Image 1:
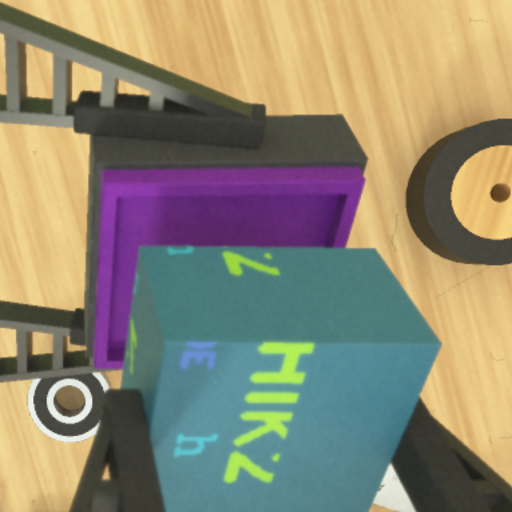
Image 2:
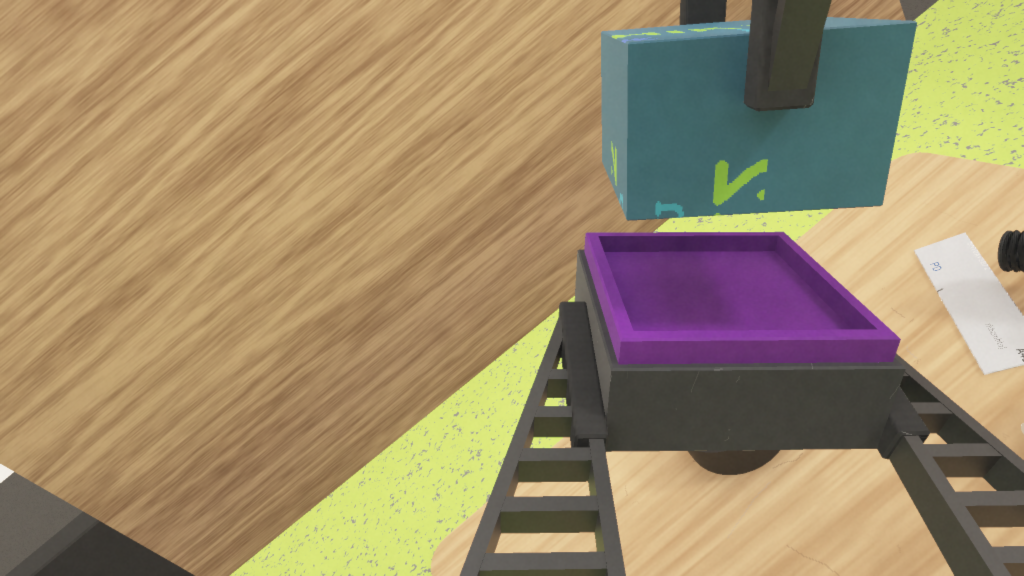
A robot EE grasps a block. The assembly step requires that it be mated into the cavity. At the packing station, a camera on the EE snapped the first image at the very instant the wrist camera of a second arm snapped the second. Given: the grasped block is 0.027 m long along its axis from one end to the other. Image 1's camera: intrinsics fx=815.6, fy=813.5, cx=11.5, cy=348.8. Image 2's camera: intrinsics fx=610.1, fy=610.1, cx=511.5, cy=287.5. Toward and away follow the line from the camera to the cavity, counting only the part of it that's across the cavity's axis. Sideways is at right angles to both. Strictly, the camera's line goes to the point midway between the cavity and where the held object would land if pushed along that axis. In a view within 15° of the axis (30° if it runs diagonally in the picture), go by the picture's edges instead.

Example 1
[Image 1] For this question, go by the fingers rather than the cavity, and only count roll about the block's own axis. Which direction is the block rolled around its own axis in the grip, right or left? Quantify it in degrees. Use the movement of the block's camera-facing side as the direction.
0°

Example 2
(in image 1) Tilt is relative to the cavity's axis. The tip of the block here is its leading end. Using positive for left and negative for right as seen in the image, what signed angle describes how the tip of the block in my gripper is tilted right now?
4°

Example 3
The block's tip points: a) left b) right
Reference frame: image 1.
a

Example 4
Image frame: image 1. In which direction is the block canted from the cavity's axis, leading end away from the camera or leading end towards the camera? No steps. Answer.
Away

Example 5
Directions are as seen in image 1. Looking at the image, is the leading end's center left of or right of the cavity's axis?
Right

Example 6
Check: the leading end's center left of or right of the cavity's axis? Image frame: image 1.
Right

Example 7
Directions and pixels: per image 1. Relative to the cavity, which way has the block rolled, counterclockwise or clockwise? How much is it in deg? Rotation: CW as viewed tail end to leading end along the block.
3° clockwise

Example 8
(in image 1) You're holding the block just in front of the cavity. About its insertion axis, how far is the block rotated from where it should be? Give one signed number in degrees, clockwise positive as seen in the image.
+3°

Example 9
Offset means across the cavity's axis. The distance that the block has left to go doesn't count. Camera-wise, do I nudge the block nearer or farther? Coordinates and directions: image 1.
farther

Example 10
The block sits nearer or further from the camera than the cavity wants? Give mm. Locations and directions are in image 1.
Nearer, 2.7 mm.
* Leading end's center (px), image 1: (235, 340)
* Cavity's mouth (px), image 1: (216, 285)
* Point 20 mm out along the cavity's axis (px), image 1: (232, 351)
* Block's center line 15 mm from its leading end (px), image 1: (255, 393)
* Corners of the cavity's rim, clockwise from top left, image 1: (116, 196), (348, 193), (300, 360), (106, 361)
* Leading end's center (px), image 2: (718, 181)
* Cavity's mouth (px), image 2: (717, 275)
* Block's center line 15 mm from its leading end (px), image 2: (724, 99)
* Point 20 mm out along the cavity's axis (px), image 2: (733, 181)
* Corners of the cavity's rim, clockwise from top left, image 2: (598, 236), (778, 235), (877, 329), (633, 331)
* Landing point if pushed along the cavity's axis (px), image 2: (703, 275)
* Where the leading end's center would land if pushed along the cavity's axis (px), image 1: (218, 274)
